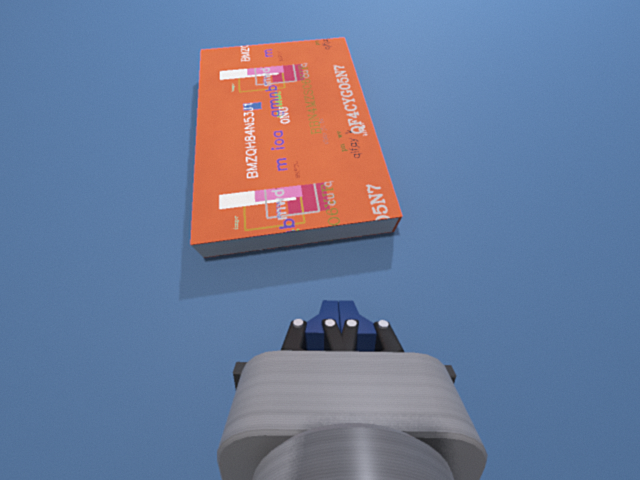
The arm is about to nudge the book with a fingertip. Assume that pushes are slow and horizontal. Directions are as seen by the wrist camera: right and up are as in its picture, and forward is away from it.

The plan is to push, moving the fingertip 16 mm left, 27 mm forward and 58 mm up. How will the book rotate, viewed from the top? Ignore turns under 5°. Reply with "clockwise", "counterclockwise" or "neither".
neither

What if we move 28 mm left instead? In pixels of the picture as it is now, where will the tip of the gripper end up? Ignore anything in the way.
[287, 311]
